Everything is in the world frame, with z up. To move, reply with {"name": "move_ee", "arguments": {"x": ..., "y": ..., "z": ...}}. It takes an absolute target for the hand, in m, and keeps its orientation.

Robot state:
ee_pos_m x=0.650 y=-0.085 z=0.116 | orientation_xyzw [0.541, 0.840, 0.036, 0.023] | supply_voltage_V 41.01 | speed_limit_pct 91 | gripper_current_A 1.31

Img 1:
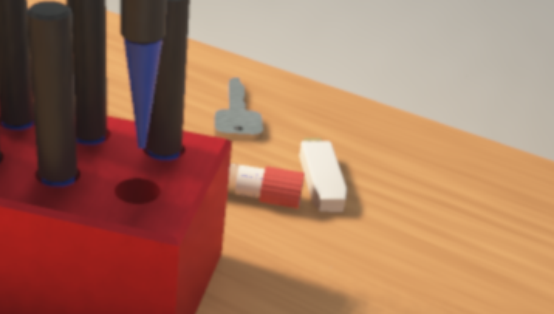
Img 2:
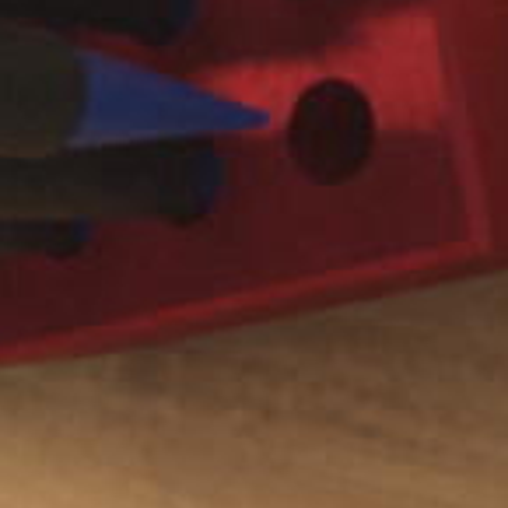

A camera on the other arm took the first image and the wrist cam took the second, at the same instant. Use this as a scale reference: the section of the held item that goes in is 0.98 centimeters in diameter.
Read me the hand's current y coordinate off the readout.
-0.085 m
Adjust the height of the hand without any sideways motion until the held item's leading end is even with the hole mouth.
{"name": "move_ee", "arguments": {"x": 0.650, "y": -0.085, "z": 0.101}}
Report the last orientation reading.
[0.541, 0.840, 0.036, 0.023]
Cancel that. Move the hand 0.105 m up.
{"name": "move_ee", "arguments": {"x": 0.650, "y": -0.085, "z": 0.221}}
